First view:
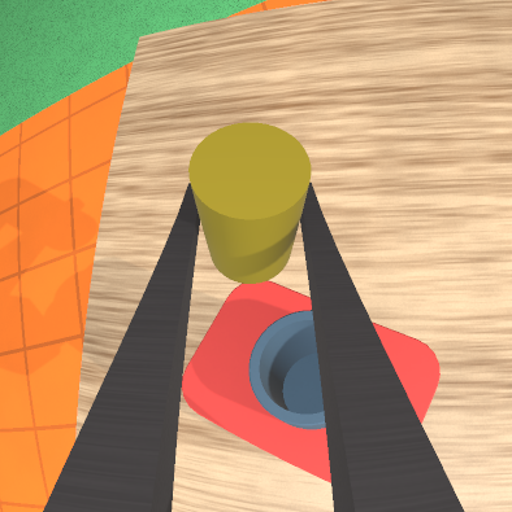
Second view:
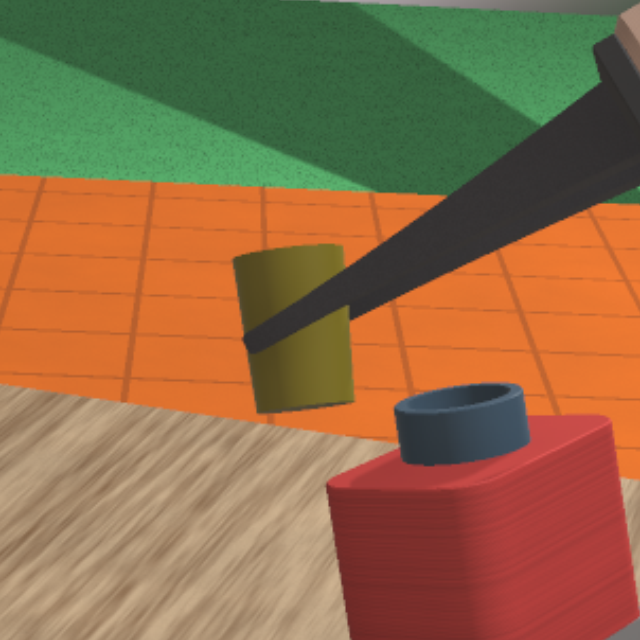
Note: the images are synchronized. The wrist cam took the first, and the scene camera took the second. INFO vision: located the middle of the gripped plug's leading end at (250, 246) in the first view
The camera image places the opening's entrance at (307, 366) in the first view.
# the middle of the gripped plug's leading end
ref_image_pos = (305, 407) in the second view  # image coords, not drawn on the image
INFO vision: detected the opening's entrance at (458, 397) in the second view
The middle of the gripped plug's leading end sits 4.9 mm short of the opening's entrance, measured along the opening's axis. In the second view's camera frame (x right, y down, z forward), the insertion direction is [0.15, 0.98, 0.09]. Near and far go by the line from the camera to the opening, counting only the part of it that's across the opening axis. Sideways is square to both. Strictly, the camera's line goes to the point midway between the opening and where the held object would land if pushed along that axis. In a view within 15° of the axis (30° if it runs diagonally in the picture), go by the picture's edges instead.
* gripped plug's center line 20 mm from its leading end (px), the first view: (250, 209)
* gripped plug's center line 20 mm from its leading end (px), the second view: (296, 324)
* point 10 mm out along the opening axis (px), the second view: (451, 356)
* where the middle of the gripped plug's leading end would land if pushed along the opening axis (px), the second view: (309, 428)
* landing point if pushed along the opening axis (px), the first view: (254, 253)
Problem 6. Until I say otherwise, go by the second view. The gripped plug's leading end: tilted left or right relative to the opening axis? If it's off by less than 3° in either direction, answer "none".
none
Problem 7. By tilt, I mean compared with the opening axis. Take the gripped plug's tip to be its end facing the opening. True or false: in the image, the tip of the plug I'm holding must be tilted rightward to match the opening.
True
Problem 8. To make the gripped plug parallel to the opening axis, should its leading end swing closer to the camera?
no
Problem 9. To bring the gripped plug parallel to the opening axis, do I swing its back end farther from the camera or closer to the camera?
closer
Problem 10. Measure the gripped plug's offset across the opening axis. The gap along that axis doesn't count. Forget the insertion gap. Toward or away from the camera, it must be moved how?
Away from the camera
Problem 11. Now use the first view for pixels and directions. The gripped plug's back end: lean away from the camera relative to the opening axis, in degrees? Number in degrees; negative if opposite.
-5.7
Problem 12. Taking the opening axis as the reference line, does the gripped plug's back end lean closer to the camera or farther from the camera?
closer
